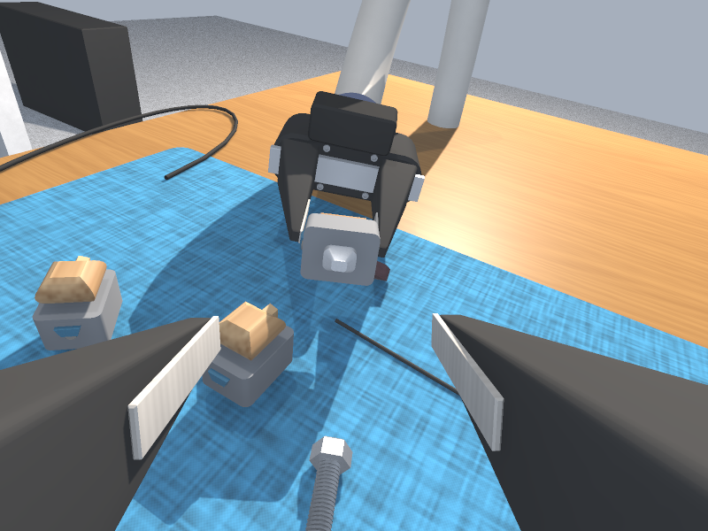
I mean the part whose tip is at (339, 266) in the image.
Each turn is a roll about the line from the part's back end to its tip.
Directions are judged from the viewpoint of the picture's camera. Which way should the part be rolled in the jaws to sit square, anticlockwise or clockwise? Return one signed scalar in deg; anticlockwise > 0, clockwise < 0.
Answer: -4
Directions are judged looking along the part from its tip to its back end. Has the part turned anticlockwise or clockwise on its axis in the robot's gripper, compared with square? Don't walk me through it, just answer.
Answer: anticlockwise
